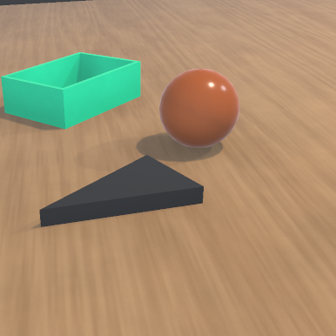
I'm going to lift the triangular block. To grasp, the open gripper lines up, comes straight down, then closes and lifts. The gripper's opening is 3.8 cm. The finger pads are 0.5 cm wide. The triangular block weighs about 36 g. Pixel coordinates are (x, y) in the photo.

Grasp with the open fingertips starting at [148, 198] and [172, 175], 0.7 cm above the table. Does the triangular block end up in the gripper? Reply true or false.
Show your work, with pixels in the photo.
Way in: a finger hits the triangular block at [146, 195].
Answer: false
